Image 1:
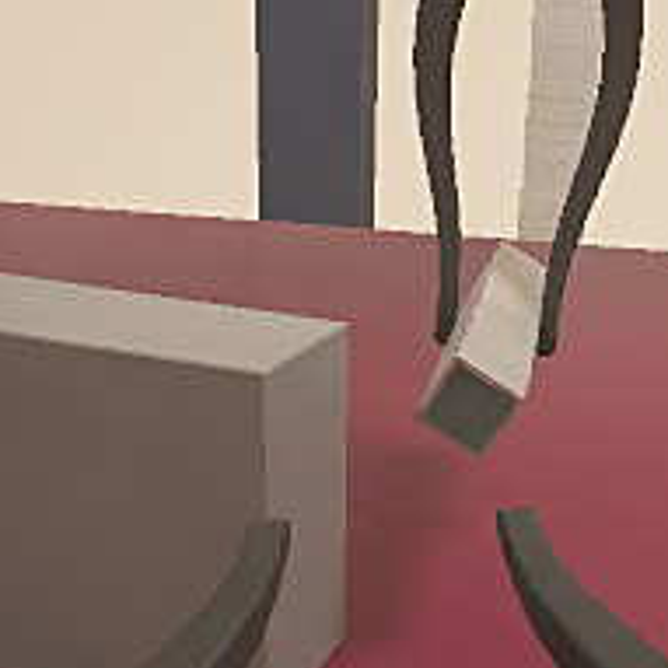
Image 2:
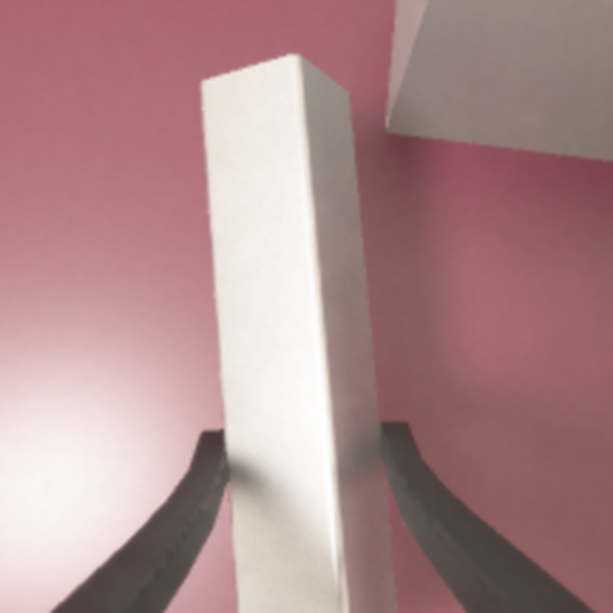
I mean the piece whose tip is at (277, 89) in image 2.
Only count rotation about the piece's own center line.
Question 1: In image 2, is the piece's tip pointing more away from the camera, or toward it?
away
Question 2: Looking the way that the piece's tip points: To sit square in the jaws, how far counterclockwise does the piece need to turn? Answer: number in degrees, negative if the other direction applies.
-30
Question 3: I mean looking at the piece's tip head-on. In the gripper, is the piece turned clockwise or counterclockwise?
clockwise
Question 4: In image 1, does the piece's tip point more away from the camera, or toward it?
toward
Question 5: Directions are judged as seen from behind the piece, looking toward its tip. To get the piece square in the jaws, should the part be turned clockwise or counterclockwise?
clockwise
